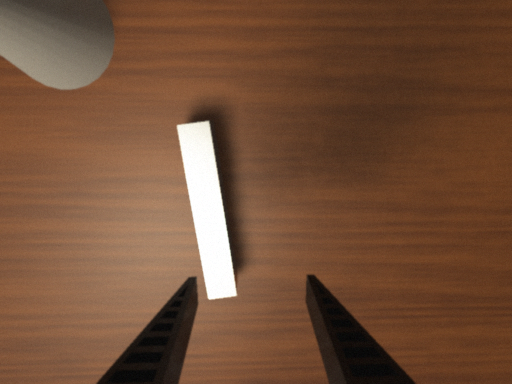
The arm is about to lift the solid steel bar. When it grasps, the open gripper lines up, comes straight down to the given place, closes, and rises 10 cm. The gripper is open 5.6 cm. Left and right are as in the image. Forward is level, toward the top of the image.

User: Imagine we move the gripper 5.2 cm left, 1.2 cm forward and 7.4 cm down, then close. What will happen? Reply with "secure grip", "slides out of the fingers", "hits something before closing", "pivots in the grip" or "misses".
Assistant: hits something before closing

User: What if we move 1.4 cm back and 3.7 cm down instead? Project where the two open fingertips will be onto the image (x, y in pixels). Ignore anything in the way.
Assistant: (207, 278) and (295, 277)

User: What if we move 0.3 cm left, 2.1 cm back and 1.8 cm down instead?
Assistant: (199, 305) and (294, 303)

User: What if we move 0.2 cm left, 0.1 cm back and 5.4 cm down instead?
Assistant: (207, 248) and (289, 247)

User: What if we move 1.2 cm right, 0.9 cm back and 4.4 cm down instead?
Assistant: (227, 266) and (312, 264)

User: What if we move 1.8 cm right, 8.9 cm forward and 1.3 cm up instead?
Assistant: (227, 113) and (363, 112)

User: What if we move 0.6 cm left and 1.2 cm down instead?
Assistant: (190, 278) and (292, 276)

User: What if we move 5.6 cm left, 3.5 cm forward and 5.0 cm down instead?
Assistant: (119, 198) and (207, 197)

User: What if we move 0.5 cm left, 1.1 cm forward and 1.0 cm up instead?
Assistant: (181, 280) and (299, 278)
